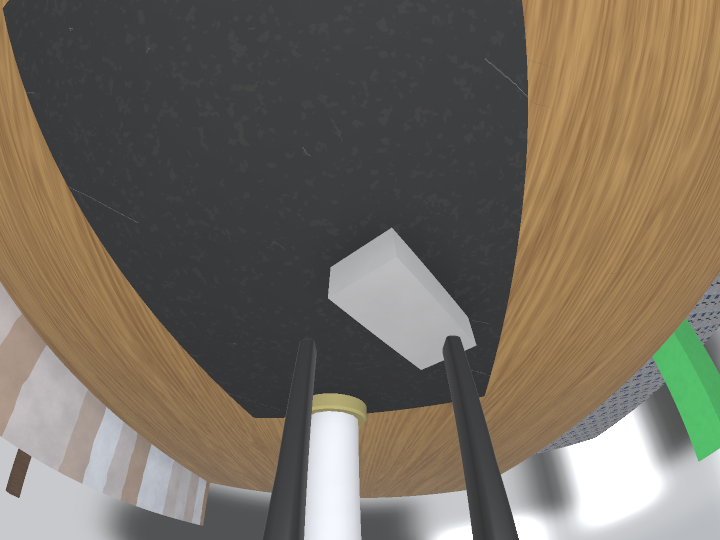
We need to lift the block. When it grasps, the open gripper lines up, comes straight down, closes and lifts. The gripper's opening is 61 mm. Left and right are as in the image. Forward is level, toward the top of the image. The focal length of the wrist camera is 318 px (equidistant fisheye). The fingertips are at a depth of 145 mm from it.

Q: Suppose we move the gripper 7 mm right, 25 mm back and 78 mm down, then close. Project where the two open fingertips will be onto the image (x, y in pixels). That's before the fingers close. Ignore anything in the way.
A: (339, 275) and (426, 274)

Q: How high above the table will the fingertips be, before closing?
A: 19 mm

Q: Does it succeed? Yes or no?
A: No

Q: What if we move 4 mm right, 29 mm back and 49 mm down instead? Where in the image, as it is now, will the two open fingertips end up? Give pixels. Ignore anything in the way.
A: (332, 309) and (427, 308)

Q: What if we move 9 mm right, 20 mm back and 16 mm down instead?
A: (337, 343) and (447, 340)

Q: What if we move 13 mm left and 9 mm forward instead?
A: (284, 333) and (420, 332)

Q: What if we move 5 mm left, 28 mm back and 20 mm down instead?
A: (315, 345) and (420, 344)

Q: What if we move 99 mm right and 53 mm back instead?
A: (484, 388) and (561, 377)

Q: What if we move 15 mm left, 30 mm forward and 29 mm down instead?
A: (283, 256) and (412, 255)

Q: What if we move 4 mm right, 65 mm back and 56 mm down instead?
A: (335, 335) and (418, 333)
